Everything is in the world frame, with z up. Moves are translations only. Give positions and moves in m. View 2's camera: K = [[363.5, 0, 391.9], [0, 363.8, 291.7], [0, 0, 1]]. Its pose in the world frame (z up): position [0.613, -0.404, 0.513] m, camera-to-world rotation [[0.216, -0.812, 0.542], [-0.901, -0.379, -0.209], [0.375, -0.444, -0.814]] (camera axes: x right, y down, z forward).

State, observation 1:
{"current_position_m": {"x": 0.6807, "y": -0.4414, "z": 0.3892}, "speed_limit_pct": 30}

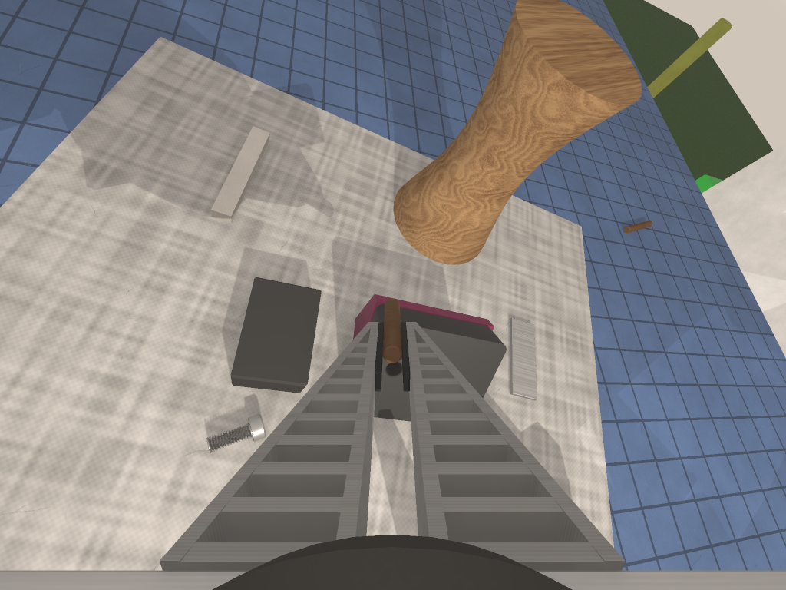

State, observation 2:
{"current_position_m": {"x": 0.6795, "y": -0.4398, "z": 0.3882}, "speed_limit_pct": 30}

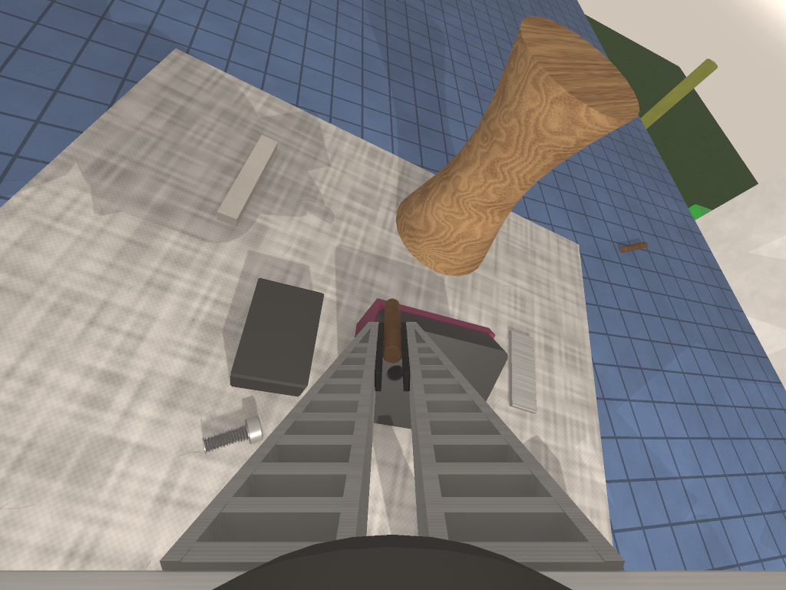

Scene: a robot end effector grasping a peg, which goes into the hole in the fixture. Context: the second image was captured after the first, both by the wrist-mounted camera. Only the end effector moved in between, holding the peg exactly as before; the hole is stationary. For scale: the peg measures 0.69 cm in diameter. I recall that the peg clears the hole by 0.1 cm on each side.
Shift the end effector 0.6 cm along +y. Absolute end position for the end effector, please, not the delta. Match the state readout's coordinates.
{"x": 0.6795, "y": -0.4338, "z": 0.3882}
